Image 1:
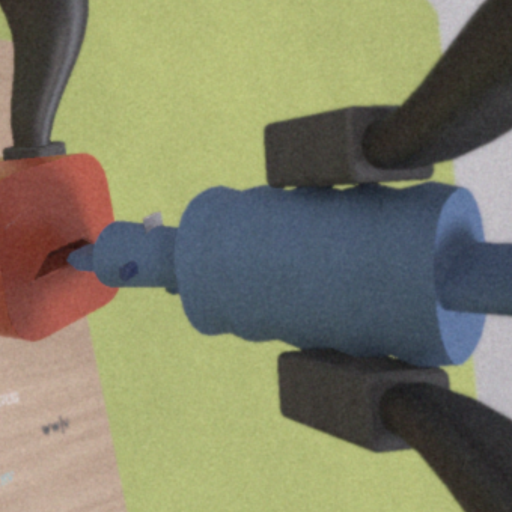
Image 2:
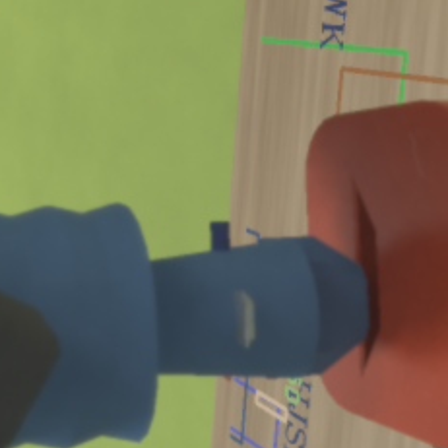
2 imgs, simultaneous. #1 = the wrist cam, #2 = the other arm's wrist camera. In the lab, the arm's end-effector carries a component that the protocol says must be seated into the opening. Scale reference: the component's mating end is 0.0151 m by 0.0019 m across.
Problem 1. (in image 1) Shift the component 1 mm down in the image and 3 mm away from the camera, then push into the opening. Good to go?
No. That move goes the wrong way. Shift the component 1 mm down in the image and 3 mm towards the camera. Then guide it straight in.
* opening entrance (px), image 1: (69, 254)
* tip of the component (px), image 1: (79, 251)
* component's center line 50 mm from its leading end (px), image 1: (367, 268)
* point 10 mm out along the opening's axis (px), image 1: (112, 256)
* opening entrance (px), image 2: (366, 277)
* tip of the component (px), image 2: (365, 302)
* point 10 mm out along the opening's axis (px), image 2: (284, 283)
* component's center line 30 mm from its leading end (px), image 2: (100, 320)
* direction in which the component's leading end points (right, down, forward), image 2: [0.97, -0.02, 0.24]
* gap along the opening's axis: 0 mm
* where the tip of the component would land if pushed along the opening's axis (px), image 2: (367, 302)
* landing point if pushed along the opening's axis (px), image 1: (77, 251)
